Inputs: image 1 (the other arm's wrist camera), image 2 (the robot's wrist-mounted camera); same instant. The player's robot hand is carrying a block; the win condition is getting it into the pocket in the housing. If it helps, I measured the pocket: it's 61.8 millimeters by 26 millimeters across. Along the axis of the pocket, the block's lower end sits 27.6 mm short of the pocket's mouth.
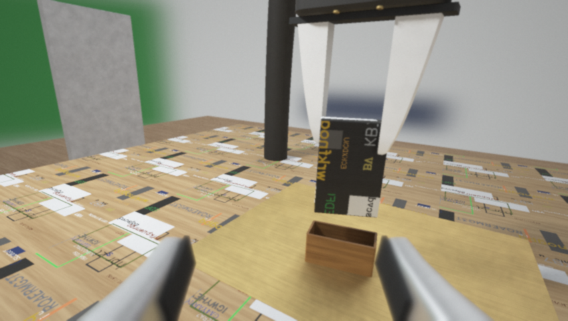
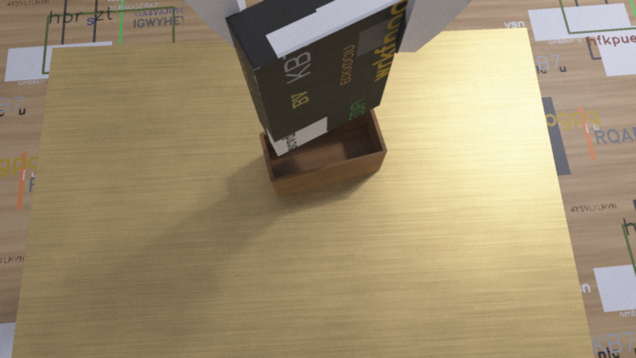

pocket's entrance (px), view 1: (342, 233)
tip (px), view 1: (344, 210)
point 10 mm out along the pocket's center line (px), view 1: (343, 224)
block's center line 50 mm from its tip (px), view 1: (349, 159)
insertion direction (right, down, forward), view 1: [-0.03, 0.95, 0.30]
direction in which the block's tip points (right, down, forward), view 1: [-0.04, 0.96, 0.29]
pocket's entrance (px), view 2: (323, 143)
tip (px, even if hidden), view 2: (319, 113)
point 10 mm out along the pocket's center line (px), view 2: (323, 136)
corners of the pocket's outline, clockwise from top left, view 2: (263, 135), (369, 108), (383, 150), (274, 178)
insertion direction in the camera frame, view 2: [-0.01, 0.29, 0.96]
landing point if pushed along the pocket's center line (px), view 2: (320, 134)
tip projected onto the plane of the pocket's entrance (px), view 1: (341, 236)
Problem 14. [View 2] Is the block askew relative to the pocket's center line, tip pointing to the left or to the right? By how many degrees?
left, 0.1 degrees
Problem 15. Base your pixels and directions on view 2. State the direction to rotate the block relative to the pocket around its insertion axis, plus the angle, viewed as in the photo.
clockwise, 13.2°
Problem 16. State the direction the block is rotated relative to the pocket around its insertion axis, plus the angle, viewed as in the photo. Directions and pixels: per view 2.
counterclockwise, 13.2°
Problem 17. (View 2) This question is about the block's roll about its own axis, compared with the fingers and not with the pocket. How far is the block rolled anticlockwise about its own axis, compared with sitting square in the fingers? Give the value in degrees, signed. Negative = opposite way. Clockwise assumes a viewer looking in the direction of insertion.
29.3
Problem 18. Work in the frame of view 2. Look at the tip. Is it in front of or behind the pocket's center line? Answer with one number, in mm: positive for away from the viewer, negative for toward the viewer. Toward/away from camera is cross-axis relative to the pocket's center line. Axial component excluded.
5.1
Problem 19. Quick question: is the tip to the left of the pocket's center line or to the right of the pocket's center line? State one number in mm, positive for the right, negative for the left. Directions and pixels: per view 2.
-1.6
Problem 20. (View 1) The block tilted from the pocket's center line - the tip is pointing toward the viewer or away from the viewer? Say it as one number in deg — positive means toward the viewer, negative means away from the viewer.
0.7
